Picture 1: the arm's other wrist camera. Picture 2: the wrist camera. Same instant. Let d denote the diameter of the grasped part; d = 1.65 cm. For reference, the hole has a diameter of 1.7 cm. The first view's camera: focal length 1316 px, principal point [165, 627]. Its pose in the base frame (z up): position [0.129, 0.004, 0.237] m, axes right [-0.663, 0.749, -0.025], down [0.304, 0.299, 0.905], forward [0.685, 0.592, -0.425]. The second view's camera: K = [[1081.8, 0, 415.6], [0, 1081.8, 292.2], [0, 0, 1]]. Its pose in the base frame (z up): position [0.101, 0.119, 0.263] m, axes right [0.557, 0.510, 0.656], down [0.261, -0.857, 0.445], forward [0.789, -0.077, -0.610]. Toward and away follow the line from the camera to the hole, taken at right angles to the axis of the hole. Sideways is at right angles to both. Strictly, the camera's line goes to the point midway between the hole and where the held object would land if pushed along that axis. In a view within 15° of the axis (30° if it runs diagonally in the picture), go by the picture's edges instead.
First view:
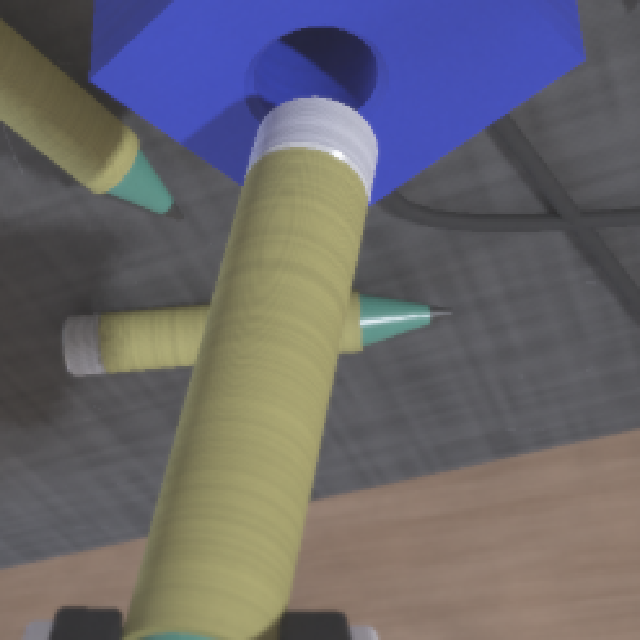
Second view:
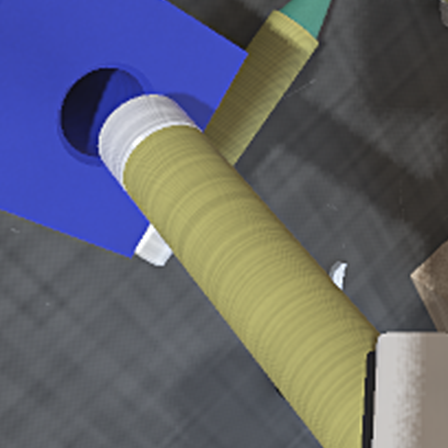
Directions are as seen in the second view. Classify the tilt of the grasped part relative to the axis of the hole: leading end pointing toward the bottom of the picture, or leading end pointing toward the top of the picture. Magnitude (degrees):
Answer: 10° up

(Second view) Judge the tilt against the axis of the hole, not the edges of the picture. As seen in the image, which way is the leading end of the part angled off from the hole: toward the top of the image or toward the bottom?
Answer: top

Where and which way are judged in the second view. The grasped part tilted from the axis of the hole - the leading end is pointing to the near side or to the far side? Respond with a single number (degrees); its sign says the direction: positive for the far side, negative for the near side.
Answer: -5
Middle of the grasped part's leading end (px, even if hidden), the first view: [317, 144]
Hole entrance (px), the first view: [315, 85]
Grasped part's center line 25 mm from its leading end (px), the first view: [285, 278]
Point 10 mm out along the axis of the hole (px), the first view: [317, 140]
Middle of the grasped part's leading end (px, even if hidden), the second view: [140, 132]
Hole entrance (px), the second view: [108, 115]
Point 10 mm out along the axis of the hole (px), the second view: [135, 135]
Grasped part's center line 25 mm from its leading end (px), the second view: [208, 215]
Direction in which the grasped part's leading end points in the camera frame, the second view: [-0.58, -0.62, 0.53]
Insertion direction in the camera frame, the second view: [-0.66, -0.45, 0.61]
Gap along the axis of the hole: 9.8 mm
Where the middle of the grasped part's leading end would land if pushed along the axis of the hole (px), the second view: [113, 113]
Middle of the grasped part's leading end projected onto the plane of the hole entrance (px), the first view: [315, 91]
